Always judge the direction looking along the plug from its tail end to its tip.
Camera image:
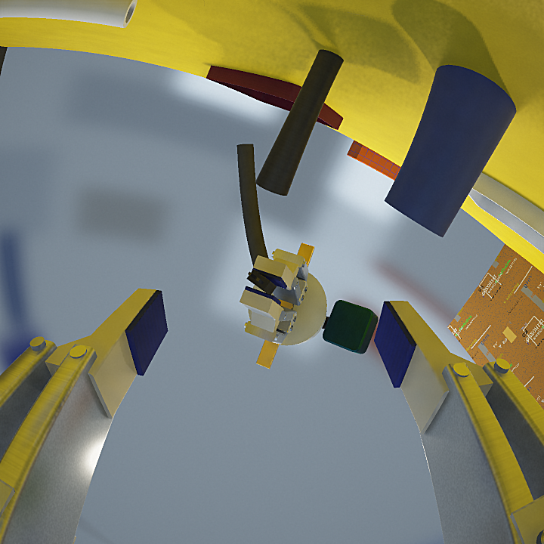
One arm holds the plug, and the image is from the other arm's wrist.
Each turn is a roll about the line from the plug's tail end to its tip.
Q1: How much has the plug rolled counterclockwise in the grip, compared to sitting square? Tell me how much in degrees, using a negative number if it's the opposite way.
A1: 16

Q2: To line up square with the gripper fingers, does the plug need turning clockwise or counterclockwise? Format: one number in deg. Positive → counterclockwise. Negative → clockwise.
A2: -16
